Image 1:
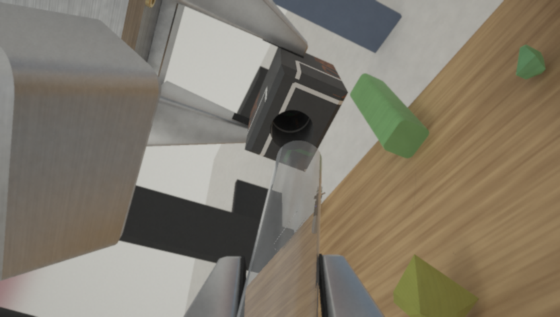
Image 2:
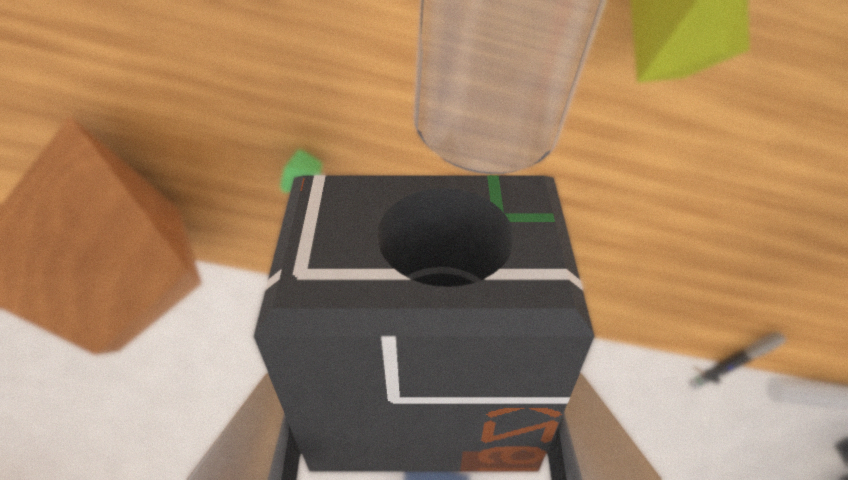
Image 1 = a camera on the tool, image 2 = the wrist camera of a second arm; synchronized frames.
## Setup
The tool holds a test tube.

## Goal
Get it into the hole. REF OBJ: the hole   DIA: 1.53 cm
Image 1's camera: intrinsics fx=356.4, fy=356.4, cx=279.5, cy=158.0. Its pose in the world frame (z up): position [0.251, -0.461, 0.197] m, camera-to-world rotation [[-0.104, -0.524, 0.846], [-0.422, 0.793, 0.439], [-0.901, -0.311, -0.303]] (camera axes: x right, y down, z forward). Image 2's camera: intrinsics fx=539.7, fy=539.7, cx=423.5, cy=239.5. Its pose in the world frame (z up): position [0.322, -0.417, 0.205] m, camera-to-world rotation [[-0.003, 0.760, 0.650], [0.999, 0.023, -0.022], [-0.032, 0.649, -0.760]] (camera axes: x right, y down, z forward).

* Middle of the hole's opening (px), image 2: [445, 233]
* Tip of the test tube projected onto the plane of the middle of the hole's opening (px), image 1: [297, 143]
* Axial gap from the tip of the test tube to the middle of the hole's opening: 11.5 mm
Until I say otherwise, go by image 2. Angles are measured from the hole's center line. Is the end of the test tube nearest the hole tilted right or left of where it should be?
left
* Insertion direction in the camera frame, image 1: [-0.01, -0.49, 0.87]
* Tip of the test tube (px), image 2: [485, 127]
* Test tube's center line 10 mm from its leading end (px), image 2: [502, 38]
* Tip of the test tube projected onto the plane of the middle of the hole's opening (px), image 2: [477, 209]
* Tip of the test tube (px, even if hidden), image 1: [299, 159]
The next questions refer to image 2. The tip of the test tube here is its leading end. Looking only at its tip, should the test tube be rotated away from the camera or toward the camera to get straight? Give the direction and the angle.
Toward the camera, 5.9°
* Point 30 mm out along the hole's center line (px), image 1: [296, 176]
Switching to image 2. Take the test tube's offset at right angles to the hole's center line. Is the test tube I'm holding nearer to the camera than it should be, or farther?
It's farther than it should be.
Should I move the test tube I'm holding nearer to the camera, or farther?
I should move it nearer.
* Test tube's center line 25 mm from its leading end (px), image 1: [293, 206]
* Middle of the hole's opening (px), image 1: [291, 130]
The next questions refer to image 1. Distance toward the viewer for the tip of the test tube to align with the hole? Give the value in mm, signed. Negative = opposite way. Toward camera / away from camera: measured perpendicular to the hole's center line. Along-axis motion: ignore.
5.2
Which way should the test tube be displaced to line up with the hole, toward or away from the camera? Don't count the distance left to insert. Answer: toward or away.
toward
